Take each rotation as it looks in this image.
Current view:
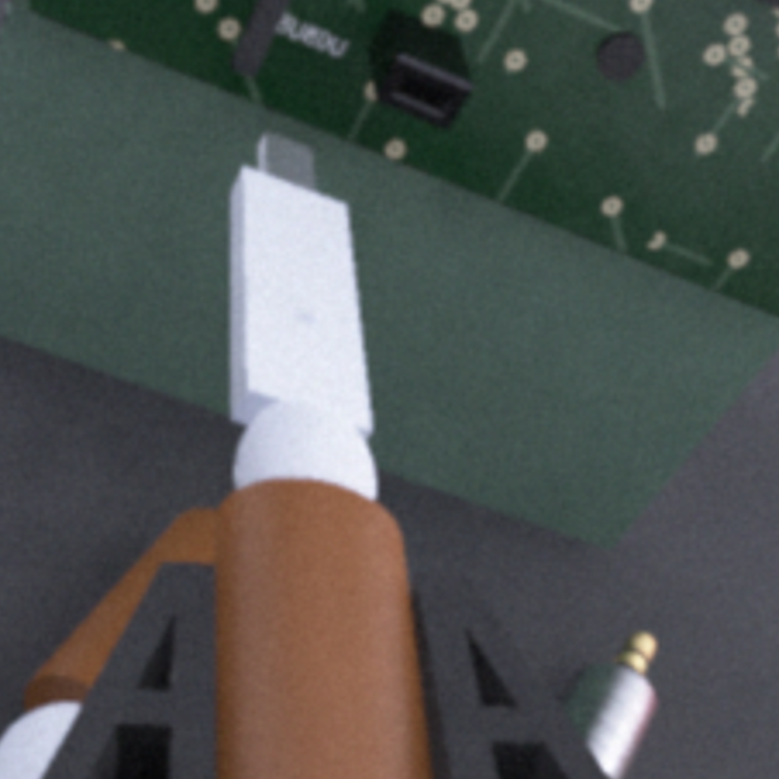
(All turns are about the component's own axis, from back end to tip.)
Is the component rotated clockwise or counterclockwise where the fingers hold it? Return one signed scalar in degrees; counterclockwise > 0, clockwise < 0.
-19
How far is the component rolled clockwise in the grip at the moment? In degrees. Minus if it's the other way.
19
